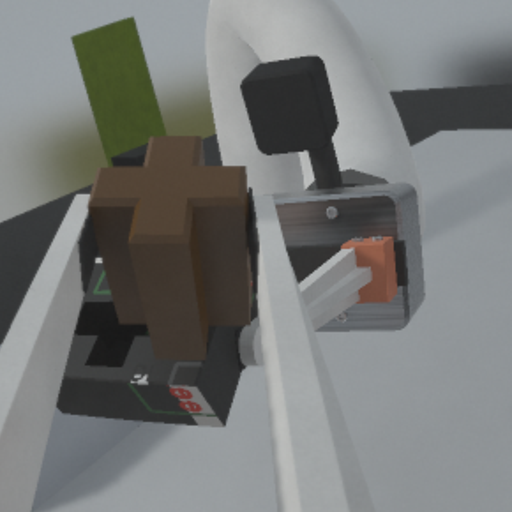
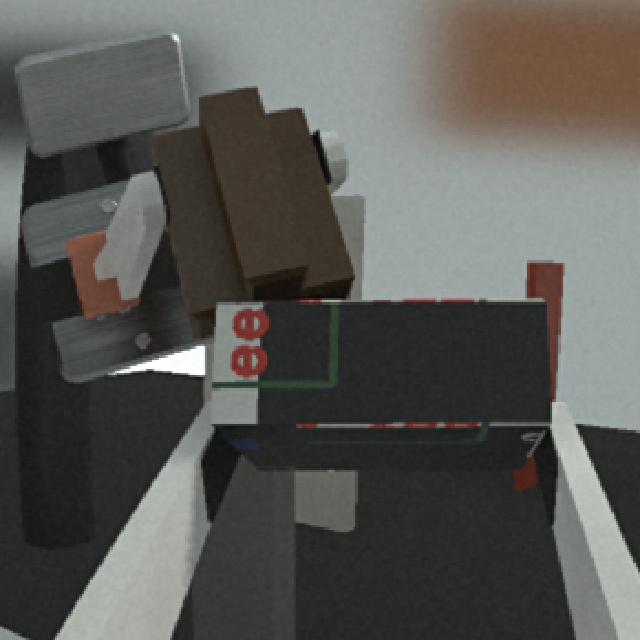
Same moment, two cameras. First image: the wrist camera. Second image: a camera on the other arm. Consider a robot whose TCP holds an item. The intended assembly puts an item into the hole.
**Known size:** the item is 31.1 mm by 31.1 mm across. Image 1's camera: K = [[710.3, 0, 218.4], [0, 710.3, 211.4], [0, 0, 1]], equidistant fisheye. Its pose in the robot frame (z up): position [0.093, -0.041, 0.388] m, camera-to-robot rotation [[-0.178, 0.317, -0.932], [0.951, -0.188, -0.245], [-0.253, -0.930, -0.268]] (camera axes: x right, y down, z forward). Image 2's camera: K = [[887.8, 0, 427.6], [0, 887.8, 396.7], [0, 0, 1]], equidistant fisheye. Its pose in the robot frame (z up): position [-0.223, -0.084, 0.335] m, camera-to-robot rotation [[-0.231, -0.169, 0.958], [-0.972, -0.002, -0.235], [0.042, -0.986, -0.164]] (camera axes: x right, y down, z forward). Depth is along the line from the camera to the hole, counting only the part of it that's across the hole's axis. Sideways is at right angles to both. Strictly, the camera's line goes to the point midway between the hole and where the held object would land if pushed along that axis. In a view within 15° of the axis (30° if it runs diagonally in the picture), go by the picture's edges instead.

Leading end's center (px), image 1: (186, 308)
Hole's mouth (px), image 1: (123, 318)
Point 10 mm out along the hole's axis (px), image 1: (106, 294)
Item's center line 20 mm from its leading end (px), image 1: (178, 253)
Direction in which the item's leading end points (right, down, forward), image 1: [0.06, 0.71, 0.71]
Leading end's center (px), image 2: (274, 312)
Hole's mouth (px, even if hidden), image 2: (397, 344)
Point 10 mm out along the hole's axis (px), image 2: (397, 292)
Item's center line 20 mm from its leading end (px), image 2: (249, 221)
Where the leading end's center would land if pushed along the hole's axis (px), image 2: (272, 349)
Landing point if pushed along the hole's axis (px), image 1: (197, 326)
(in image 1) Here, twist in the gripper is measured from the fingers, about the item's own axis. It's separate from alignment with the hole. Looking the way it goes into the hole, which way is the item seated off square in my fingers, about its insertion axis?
Clockwise
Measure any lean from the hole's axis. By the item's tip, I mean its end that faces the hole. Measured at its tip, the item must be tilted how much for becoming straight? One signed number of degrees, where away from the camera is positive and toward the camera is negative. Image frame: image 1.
-12.1°
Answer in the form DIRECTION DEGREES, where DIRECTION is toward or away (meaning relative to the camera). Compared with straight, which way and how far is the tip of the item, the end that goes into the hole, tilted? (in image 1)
away 12.1
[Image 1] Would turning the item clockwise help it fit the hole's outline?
Yes.
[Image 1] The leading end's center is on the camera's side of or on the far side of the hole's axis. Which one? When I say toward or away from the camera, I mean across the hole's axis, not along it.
Camera's side
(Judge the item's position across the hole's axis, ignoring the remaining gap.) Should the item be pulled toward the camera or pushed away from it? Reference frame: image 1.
pushed
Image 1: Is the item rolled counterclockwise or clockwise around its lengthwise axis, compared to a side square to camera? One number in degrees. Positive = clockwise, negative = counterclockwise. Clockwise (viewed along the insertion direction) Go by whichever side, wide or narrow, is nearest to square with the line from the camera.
12.3
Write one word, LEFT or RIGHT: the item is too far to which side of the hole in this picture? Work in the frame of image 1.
RIGHT
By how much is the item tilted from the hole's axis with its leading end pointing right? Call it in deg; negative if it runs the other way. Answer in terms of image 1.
-12.7
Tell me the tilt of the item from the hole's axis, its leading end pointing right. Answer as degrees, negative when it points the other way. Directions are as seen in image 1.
-12.7
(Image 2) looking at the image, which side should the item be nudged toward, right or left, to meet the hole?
right
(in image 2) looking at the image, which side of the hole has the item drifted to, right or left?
left
